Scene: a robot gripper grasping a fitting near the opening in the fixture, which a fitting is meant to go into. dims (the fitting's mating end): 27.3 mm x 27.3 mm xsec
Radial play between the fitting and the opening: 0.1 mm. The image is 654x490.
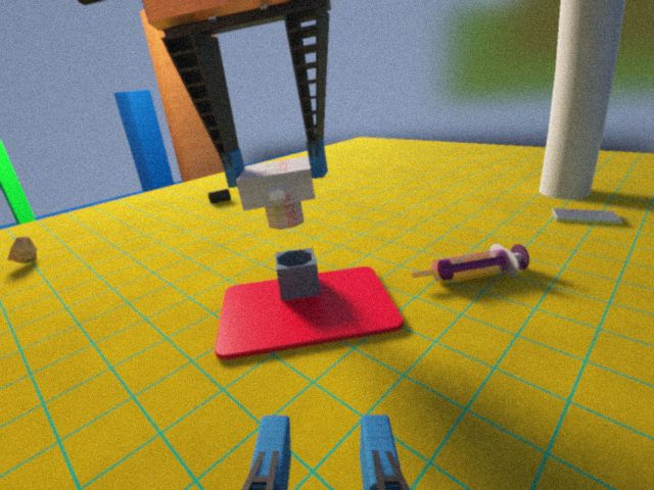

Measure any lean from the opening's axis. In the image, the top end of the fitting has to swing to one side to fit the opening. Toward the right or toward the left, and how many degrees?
Toward the right, 4°

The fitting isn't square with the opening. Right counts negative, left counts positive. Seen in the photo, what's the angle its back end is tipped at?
4°

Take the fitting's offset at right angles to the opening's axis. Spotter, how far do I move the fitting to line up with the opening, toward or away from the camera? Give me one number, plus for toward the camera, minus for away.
+4.7 mm

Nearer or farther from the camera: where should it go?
nearer

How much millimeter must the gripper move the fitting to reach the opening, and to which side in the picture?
2.9 mm to the right

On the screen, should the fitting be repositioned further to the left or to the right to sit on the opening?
It should be repositioned further to the right.

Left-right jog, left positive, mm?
-2.9 mm
